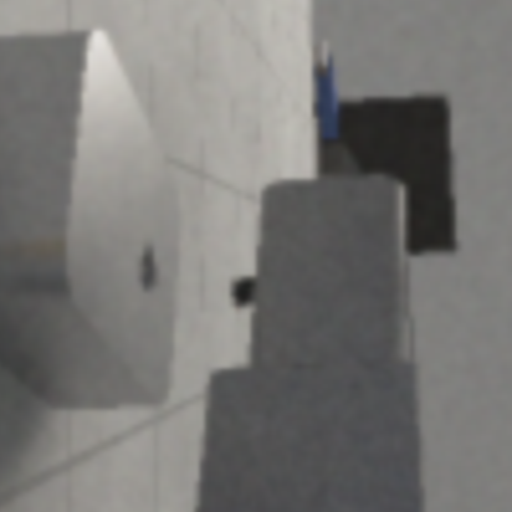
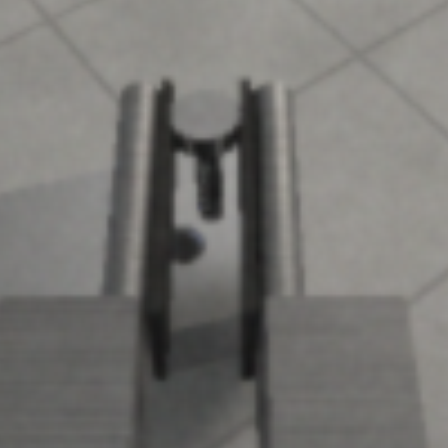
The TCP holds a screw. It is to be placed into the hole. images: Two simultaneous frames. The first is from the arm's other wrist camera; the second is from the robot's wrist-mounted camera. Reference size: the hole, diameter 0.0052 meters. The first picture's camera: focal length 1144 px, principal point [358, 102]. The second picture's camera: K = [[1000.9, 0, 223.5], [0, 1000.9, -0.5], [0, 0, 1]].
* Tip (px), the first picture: [233, 294]
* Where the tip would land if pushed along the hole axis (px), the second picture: [212, 247]
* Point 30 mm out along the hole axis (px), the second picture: [176, 122]
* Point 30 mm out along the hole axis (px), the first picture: [402, 261]
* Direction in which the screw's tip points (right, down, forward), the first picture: [-0.99, 0.16, -0.01]
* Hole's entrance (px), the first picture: [148, 272]
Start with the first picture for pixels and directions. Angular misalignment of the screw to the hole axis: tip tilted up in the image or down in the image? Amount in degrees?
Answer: Can't tell exactly from this view: somewhere between 2 degrees down and 38 degrees down. A closer look or another angle would help.
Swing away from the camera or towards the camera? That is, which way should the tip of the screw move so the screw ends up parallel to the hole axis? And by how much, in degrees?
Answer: Can't tell exactly from this view: probably between 12 degrees towards and 24 degrees away. A closer look or another angle would help.
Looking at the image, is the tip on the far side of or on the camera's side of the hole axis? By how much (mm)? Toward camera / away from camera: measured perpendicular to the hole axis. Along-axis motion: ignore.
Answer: 3.4 mm to the far side
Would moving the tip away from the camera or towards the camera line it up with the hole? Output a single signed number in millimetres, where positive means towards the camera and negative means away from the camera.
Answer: 3.4
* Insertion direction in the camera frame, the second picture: [0.00, 0.71, 0.71]
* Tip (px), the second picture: [211, 213]
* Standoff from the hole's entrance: 9.4 mm
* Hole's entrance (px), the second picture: [183, 245]
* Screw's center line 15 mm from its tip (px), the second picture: [206, 140]
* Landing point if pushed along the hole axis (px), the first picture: [155, 297]
